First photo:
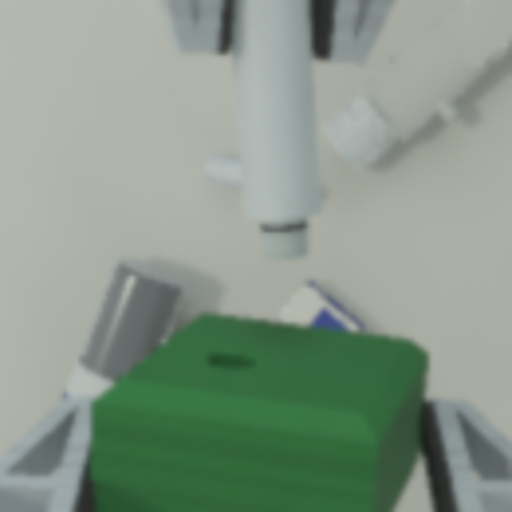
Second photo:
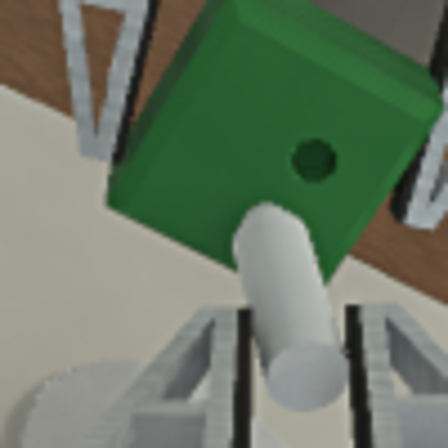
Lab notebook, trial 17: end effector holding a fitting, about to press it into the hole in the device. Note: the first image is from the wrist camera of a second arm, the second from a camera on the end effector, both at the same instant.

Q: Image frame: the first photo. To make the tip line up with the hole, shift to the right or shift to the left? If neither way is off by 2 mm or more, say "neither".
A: left
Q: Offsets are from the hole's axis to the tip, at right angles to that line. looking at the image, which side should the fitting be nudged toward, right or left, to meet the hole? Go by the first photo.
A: left
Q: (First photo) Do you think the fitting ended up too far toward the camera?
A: No
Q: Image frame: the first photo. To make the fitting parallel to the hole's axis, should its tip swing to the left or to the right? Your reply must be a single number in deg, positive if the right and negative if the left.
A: -7
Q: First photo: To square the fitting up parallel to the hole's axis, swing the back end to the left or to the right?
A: right
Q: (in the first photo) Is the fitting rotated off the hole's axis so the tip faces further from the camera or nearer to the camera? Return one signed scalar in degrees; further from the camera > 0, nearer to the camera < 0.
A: -2
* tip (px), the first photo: (286, 255)
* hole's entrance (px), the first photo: (231, 359)
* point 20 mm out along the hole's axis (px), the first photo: (240, 182)
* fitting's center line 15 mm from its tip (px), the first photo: (276, 122)
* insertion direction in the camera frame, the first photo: [-0.05, 0.94, 0.33]
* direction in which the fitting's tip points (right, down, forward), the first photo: [0.07, 0.95, 0.29]
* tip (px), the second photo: (265, 222)
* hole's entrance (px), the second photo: (314, 161)
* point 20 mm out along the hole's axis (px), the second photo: (324, 233)
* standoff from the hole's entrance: 11.2 mm
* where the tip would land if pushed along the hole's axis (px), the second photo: (262, 183)
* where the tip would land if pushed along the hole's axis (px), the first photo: (280, 350)
